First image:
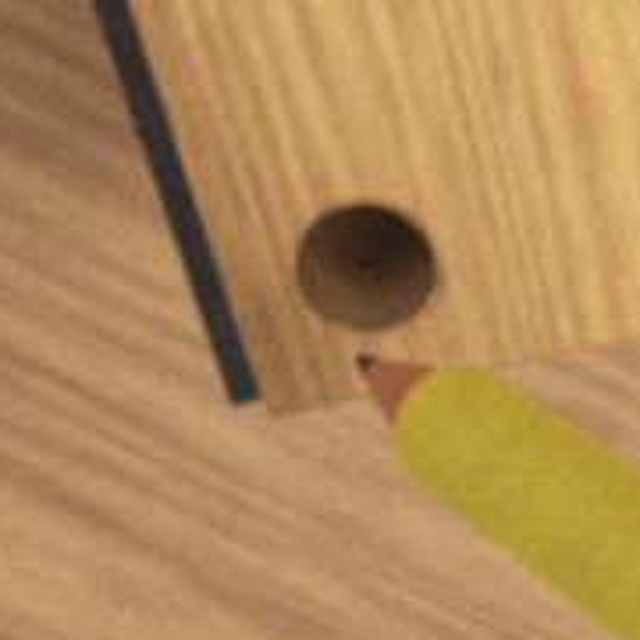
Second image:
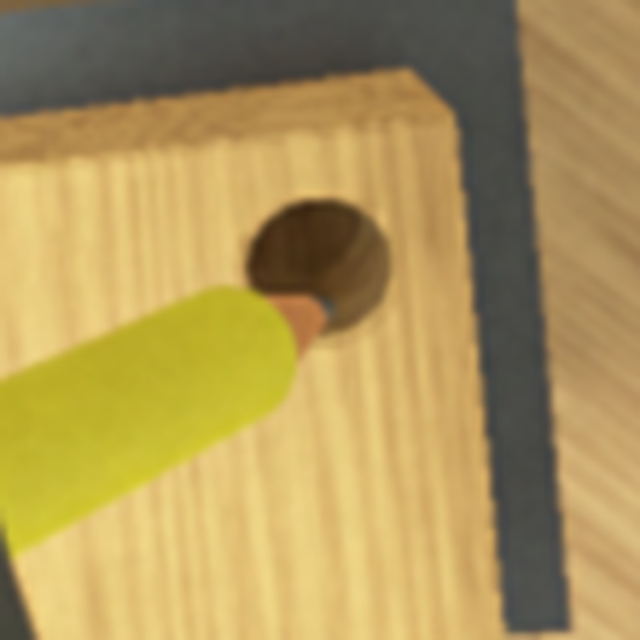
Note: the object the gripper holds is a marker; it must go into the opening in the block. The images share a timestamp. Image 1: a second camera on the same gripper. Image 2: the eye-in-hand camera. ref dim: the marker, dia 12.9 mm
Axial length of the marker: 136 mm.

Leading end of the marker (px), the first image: (360, 360)
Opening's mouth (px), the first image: (365, 273)
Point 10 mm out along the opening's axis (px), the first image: (358, 305)
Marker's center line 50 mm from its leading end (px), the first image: (590, 523)
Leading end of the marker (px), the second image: (329, 305)
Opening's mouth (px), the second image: (319, 269)
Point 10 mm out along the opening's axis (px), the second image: (327, 288)
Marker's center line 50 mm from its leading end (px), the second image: (90, 424)
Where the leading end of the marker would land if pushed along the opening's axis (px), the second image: (309, 259)
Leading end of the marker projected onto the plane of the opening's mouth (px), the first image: (375, 281)
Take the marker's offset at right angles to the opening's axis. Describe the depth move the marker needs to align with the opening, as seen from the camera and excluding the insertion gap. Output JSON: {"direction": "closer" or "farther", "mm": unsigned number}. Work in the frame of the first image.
{"direction": "closer", "mm": 0.7}
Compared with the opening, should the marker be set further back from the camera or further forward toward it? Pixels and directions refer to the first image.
Further forward
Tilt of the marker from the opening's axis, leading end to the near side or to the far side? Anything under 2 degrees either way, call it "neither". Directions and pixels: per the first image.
Far side
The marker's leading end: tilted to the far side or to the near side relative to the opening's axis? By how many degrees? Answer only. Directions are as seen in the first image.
Far side, 10 degrees
